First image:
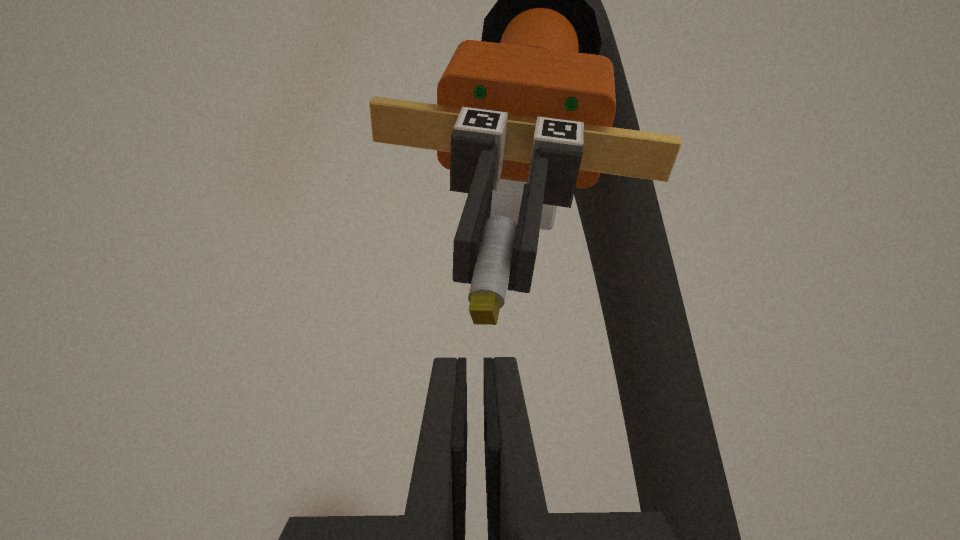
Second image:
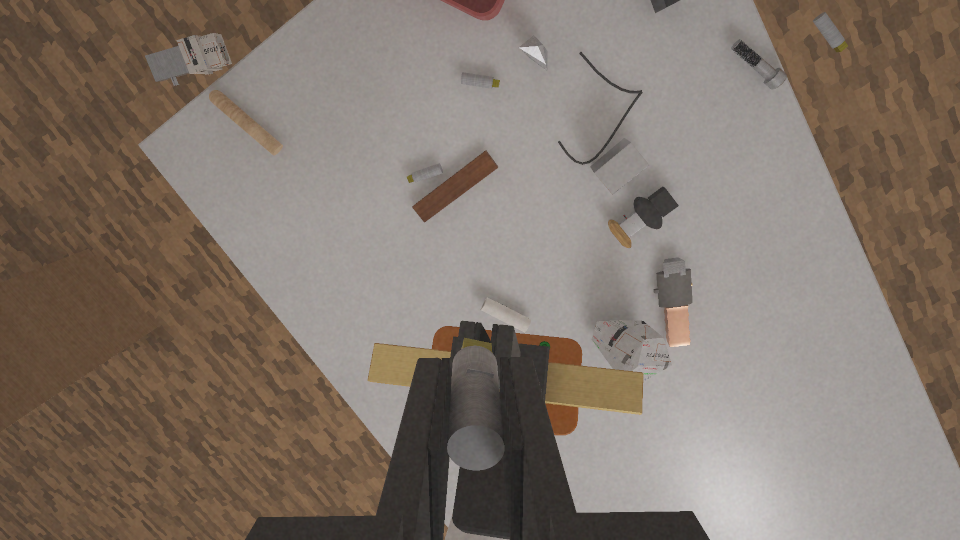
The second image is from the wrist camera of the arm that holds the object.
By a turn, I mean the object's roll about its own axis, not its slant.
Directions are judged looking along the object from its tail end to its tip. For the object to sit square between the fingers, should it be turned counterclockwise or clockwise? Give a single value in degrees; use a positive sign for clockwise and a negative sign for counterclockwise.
-14

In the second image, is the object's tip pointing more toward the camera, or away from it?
away

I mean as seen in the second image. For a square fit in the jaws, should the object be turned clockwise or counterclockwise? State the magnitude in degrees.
counterclockwise, 14°

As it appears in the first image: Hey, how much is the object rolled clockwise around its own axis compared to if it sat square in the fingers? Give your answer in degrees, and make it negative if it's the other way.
-14

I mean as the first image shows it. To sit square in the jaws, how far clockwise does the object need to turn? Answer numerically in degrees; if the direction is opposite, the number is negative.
14
